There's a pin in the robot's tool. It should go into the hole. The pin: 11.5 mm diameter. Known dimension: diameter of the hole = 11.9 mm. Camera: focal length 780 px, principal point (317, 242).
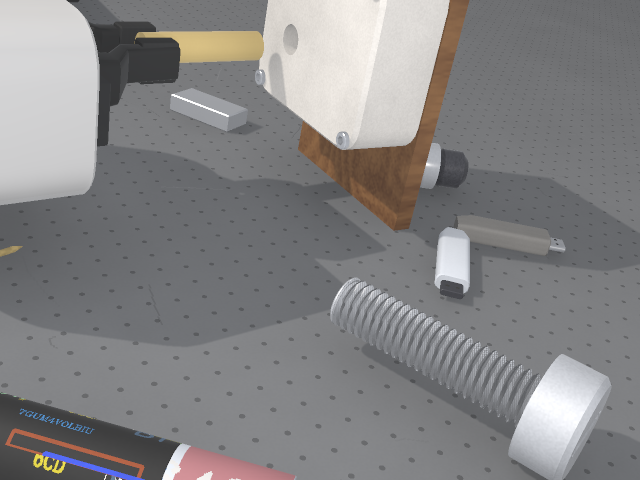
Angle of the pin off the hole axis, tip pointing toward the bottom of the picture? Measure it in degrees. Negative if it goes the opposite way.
-2
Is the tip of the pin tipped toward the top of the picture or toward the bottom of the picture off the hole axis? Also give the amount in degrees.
Up, 2°
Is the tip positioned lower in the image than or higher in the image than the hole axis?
Lower
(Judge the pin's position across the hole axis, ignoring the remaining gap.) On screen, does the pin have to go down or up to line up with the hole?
Up
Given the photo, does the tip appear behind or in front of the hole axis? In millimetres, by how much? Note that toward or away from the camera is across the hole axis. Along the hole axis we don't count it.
Behind, 13.8 mm
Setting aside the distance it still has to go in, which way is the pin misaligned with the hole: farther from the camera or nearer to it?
Farther
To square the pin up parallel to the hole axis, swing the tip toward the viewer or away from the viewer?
Toward
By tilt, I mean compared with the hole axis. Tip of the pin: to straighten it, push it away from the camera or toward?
Toward
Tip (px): (256, 45)
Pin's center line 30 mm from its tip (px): (189, 47)
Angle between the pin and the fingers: 0°
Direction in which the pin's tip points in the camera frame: [0.80, -0.17, 0.58]
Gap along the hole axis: 8.0 mm
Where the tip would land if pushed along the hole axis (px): (273, 45)
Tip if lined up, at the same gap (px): (272, 39)
